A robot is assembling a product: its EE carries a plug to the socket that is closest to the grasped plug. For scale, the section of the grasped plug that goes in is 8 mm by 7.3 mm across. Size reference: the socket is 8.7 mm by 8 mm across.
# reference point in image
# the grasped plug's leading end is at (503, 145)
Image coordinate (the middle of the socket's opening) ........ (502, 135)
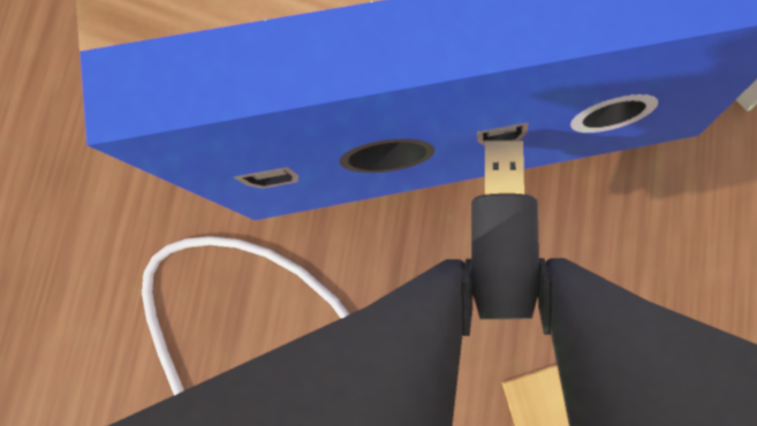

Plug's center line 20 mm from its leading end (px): (505, 237)
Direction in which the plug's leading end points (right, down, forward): [-0.02, -0.98, 0.18]
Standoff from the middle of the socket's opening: 2.3 mm
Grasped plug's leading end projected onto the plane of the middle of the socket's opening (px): (501, 135)

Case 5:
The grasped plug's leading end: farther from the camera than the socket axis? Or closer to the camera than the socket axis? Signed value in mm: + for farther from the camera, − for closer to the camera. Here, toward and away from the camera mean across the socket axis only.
0.0

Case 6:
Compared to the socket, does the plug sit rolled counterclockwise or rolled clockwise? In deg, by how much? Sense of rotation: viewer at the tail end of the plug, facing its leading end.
0°

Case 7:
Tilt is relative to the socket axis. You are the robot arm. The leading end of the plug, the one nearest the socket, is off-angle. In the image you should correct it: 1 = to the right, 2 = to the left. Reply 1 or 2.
2

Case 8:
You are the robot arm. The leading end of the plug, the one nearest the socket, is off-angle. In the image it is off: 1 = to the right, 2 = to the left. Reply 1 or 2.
1
